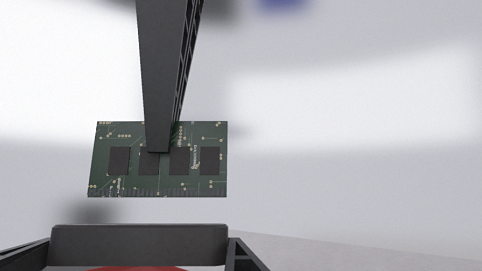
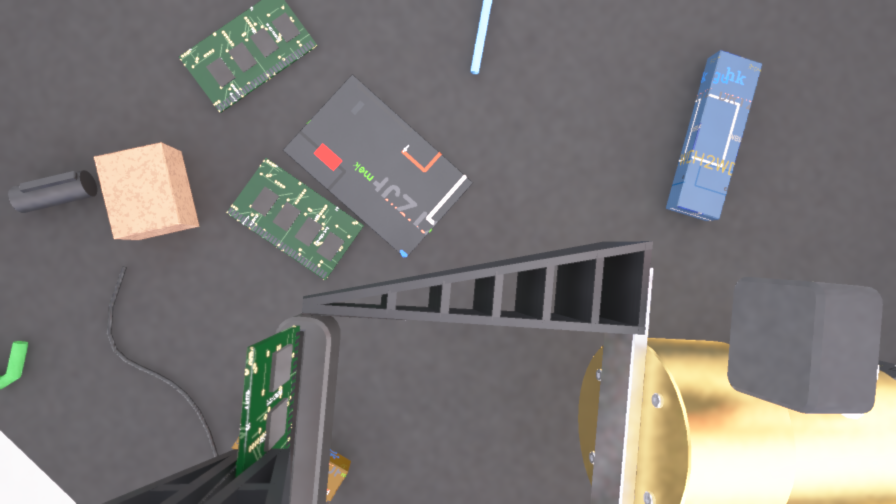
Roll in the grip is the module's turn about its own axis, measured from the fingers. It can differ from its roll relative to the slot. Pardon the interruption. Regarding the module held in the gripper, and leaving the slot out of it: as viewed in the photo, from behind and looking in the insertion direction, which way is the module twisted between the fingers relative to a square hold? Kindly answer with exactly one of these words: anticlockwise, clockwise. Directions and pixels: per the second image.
clockwise
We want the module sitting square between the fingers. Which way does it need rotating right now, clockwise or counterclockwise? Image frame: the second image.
It needs rotating counterclockwise, by 5°.
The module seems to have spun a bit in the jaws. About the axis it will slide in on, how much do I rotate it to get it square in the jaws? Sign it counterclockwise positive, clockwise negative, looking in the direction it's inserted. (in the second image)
5°
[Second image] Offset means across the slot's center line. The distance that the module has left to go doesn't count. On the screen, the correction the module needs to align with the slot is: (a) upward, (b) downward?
(b) downward
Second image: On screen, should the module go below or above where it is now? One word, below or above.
below
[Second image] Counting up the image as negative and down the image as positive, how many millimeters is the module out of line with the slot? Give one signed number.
-4.2 mm
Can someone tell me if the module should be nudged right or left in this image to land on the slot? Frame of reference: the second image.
It should be nudged left.
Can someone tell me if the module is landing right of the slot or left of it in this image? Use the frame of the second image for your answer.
It's landing right of it.
